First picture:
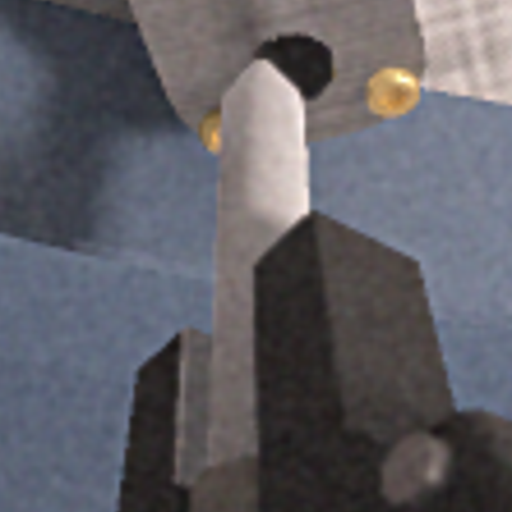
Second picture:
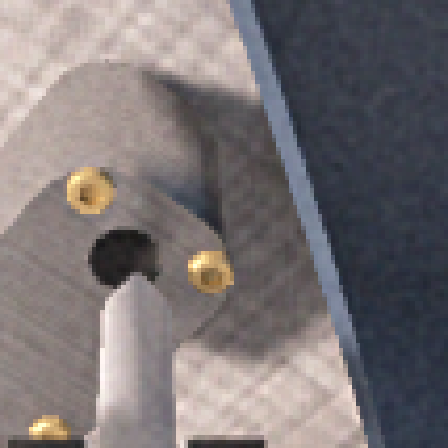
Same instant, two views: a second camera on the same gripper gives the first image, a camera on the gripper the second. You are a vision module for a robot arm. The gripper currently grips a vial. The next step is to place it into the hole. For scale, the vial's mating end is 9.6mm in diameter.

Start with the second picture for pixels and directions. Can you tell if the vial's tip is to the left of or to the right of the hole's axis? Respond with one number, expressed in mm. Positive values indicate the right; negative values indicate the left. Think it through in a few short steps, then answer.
Tip at x=137, y=281, hole at x=124, y=261
Gap along the axis ≈ 0.2 mm
Pushed straight in, it lands at x=137, y=280
Its miss has a component of 12.5 px to the right
Scale that way ≈ 6.88 px/mm
Offset = 12.5 / 6.88 = 1.8 mm
=> +1.8
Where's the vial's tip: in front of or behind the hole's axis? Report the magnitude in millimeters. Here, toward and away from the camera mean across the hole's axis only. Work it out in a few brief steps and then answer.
The second picture: tip at x=137, y=281, hole at x=124, y=261
The first picture: tip at x=261, y=66, hole at x=292, y=69
Let g be the gap along the axis, d the offset away from the second picture's camera, and s the offset to the right in the second picture
s ≈ 1.8 mm
In the second picture it looks 2.9 mm out along the axis: 0.53 g + 0.85 d - 0.01 s = 2.9
In the first picture it looks -0.5 mm out along the axis: 0.58 g - 0.51 d + 0.63 s = -0.5
Solving: g = 0.1 mm, d = 3.4 mm
=> behind, 3.4 mm
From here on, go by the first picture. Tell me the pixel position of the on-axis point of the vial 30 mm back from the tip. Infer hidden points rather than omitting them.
x=263, y=230
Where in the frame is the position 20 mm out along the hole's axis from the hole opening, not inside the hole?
x=297, y=172
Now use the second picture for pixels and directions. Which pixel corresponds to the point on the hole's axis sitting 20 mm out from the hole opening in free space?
x=123, y=342
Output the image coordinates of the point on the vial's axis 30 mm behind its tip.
x=137, y=412
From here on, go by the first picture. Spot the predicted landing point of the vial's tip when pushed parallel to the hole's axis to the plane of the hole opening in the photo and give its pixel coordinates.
x=261, y=66
